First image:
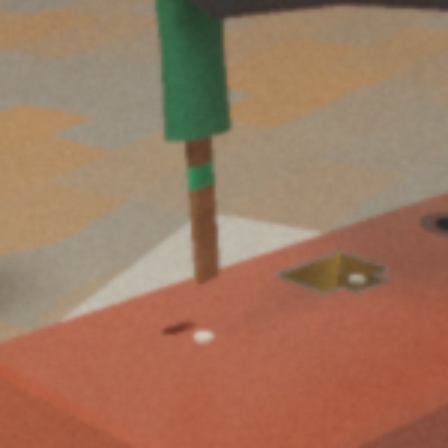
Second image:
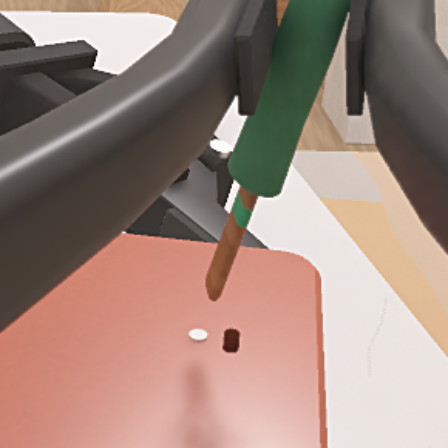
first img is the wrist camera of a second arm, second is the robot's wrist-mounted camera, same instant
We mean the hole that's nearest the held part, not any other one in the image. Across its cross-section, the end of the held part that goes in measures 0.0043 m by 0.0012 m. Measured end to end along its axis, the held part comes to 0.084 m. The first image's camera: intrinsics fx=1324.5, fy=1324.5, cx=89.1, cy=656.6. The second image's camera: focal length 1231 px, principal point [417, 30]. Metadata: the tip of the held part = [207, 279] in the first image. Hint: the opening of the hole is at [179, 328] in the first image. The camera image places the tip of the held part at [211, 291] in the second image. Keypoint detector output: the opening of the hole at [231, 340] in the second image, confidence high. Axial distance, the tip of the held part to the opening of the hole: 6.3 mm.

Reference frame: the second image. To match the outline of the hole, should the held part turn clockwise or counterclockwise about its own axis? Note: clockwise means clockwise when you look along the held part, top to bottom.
clockwise

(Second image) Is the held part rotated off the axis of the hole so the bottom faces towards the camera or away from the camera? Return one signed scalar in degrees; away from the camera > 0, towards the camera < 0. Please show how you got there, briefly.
If it were straight, the held part would be seen about 59° from end-on
It's seen about 60° from end-on
Its top leans 60 - 59 = 1° away from the camera, so its bottom points towards the camera
Answer: -1

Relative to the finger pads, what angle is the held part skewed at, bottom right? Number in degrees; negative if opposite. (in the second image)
-21

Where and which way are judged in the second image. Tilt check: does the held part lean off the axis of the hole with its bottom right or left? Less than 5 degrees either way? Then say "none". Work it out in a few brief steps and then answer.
Bottom at [211, 291]
30 mm back along its center line: [303, 46]
If it were straight, that would be at [247, 34]
The difference has a component of 57.1 px right
At about 9.91 px/mm, that's 57.1 / 9.91 = 5.8 mm
Its top leans asin(5.8 / 30) = 11° that way, so its bottom points left
Answer: left

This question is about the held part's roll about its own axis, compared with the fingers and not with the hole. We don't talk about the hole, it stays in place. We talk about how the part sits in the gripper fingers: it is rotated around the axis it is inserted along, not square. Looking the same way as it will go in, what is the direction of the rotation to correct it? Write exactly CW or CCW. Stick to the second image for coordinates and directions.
CW

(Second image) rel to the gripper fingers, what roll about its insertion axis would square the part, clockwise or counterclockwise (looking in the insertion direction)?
clockwise

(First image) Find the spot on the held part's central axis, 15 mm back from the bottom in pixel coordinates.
[197, 130]

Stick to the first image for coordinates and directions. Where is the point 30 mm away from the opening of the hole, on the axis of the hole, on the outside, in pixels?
[200, 35]

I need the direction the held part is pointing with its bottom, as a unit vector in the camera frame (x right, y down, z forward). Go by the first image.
[0.11, 0.87, 0.48]

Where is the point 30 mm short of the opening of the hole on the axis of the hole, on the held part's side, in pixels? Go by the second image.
[268, 92]

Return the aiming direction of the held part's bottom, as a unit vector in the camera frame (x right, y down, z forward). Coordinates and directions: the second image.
[-0.36, 0.89, 0.27]

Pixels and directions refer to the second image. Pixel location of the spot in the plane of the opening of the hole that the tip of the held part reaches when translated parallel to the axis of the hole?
[204, 341]

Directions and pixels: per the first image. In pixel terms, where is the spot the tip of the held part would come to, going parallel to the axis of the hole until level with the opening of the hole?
[203, 335]

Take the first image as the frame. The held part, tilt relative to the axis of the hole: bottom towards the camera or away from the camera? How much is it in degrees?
towards, 7 degrees

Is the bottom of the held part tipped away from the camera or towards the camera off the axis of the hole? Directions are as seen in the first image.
towards
